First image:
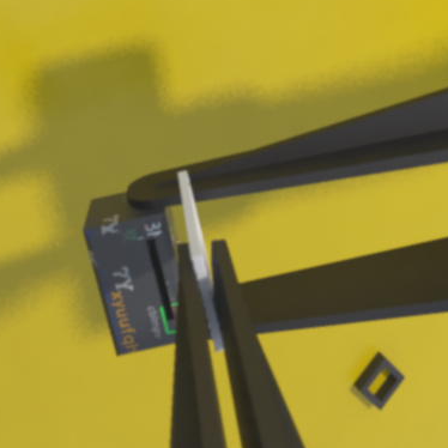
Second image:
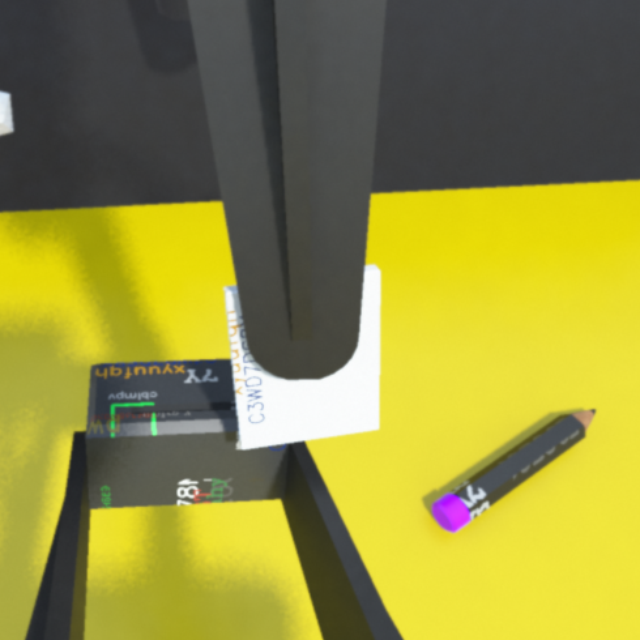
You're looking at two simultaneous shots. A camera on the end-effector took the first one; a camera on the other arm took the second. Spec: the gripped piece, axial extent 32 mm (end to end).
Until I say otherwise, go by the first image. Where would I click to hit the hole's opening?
[160, 280]
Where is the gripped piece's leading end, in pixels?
[192, 211]
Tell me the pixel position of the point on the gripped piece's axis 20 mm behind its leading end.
[201, 265]
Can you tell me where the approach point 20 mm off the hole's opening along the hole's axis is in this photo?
[159, 333]
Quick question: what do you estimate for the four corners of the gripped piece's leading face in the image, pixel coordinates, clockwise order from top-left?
[177, 172], [186, 170], [205, 249], [197, 251]
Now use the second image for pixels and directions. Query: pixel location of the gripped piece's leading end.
[308, 435]
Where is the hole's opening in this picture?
[193, 407]
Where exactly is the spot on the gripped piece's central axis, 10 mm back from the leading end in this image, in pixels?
[306, 390]
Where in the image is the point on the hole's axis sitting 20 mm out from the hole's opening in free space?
[194, 317]
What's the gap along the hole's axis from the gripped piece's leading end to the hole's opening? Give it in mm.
3 mm
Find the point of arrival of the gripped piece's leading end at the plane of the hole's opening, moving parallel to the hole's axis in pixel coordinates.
[307, 449]
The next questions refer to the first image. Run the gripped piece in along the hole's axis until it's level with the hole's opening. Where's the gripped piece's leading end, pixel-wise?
[191, 205]
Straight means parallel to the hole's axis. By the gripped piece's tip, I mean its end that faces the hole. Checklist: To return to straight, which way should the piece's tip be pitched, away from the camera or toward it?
The tip should be pitched 7° away from the camera.
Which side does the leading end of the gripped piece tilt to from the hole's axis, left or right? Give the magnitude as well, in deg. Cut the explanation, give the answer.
3 degrees left
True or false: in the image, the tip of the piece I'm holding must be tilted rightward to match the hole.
True
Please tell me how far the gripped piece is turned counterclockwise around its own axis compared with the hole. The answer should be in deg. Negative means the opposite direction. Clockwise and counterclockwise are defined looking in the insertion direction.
0
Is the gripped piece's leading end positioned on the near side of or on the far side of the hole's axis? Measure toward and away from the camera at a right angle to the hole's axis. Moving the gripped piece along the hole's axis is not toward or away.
Near side
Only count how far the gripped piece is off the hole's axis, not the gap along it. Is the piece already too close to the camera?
Yes
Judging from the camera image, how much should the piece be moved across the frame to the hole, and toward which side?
9 mm toward the left
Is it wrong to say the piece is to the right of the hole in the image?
No
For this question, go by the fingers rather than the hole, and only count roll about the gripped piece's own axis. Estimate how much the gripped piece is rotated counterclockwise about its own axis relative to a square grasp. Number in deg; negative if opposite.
10
